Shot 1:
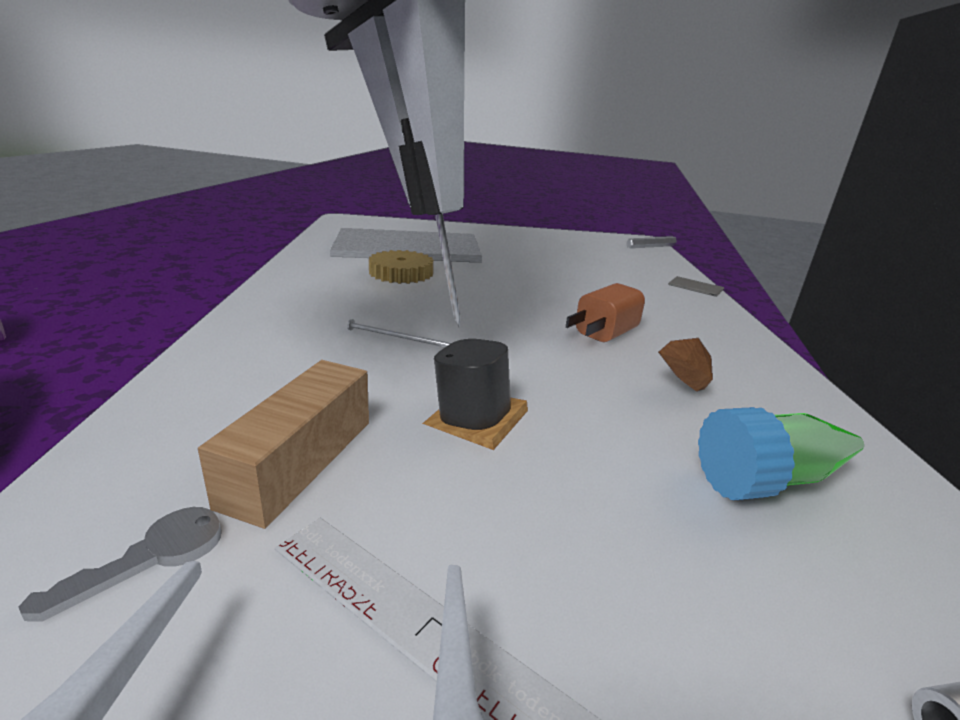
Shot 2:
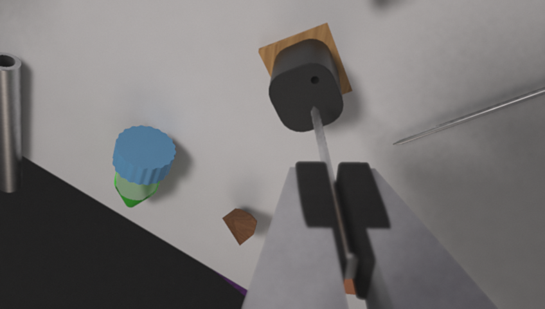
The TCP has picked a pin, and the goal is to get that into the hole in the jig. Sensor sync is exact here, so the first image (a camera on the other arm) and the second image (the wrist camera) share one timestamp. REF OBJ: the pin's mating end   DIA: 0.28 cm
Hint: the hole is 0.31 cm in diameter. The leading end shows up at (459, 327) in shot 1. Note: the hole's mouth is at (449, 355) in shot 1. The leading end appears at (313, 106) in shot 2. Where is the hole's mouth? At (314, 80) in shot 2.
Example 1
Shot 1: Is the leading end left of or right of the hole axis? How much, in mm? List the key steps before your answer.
Leading end at (459, 327), hole at (449, 355)
Gap along the axis ≈ 10.3 mm
Pushed straight in, it lands at (461, 351)
Its miss has a component of 12.0 px right
Scale that way ≈ 2.58 px/mm
Offset = 12.0 / 2.58 = 4.7 mm
=> 4.7 mm right
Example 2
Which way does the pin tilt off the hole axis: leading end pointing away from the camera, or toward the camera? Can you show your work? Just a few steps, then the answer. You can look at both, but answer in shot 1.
Leading end at (459, 327)
30 mm back along its center line: (445, 249)
If it were straight, that would be at (452, 249)
The difference has a component of 0.7 px away from the camera
At about 0.55 px/mm, that's 0.7 / 0.55 = 1.3 mm
Its tail end leans asin(1.3 / 30) = 2° that way, so its leading end points toward the camera
=> toward
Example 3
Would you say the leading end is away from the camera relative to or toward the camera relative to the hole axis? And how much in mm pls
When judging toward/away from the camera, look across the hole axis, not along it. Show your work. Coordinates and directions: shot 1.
Shot 1: leading end at (459, 327), hole at (449, 355)
Shot 2: leading end at (313, 106), hole at (314, 80)
Let g be the gap along the axis, d the offset away from shot 1's camera, and s the offset to the right in shot 1
s ≈ 4.7 mm
In shot 1 it looks 10.6 mm out along the axis: 0.92 g + 0.38 d = 10.6
In shot 2 it looks -0.7 mm across the axis (right is positive): 0.78 d - 0.62 s = -0.7
Solving: g = 10.3 mm, d = 2.8 mm
=> 2.8 mm away
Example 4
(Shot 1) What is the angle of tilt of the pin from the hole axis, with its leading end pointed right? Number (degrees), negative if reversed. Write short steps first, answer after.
Leading end at (459, 327)
30 mm back along its center line: (445, 249)
If it were straight, that would be at (452, 249)
The difference has a component of 7.2 px left
At about 2.76 px/mm, that's 7.2 / 2.76 = 2.6 mm
Its tail end leans asin(2.6 / 30) = 5° that way, so its leading end points right
=> 5
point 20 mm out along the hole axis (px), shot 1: (444, 306)
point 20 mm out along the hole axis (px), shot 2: (315, 106)
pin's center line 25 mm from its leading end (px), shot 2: (321, 143)
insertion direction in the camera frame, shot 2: [0.08, -0.59, 0.81]
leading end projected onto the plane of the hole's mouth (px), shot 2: (313, 93)
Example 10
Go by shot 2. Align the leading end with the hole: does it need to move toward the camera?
yes
